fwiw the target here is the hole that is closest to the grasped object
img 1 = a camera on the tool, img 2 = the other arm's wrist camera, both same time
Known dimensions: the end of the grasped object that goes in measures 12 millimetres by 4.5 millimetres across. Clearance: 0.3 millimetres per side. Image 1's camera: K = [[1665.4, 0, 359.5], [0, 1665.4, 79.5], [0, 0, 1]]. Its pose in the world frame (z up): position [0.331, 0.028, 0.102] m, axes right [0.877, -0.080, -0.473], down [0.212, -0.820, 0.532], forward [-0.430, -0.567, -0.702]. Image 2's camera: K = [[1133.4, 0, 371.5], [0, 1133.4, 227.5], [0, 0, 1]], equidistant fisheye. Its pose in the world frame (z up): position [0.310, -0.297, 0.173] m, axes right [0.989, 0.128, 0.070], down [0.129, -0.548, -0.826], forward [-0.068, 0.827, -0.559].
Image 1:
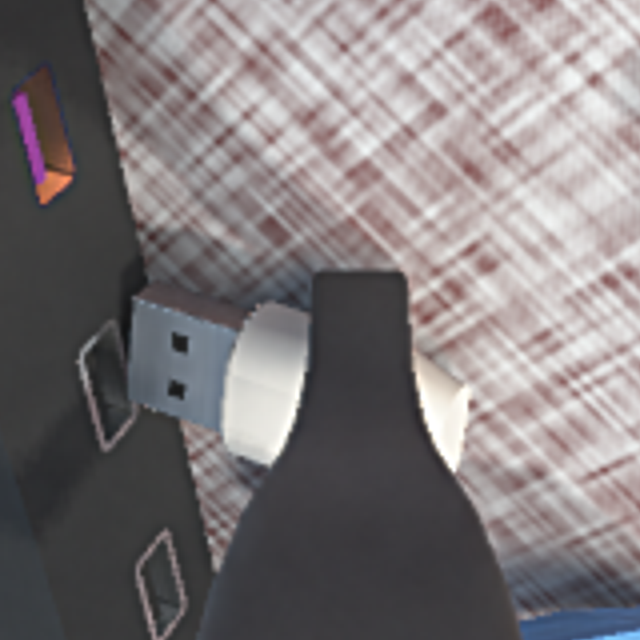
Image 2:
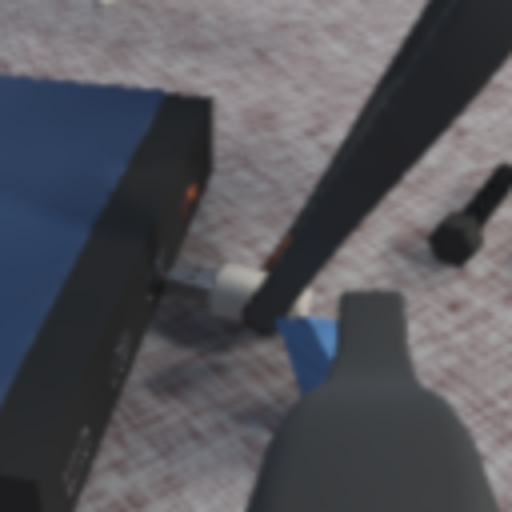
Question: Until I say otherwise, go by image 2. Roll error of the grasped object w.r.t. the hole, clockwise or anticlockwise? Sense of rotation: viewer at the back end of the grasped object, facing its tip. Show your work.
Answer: Across its tip, its midline runs from (169, 285) to (172, 267)
Matched to the hole, that would run from (170, 283) to (171, 269)
So it's rolled about 16° clockwise
Final answer: Clockwise
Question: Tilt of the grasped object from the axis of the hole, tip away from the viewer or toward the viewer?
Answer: Away
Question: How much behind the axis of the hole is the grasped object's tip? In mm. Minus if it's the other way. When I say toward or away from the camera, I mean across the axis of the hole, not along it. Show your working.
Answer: Image 2: tip at (171, 276), hole at (156, 273)
Image 1: tip at (140, 339), hole at (108, 385)
Let g be the gap along the axis, d the offset away from image 2's camera, and s the offset downward in image 2
s ≈ 0.2 mm
In image 2 it looks 3.5 mm out along the axis: 0.97 g + 0.23 d = 3.5
In image 1 it looks -5.3 mm across the axis (down is positive): -0.97 d - 0.25 s = -5.3
Solving: g = 2.3 mm, d = 5.4 mm
Final answer: 5.4
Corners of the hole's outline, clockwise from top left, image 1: (111, 323), (134, 413), (106, 446), (82, 356)
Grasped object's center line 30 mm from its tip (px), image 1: (415, 432)
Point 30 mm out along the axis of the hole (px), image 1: (369, 473)
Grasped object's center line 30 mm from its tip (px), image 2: (290, 306)
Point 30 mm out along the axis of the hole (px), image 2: (281, 289)
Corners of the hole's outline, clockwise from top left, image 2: (162, 250), (163, 266), (150, 297), (149, 280)
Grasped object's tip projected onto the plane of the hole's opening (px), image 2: (161, 275)
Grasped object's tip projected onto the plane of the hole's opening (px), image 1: (121, 333)
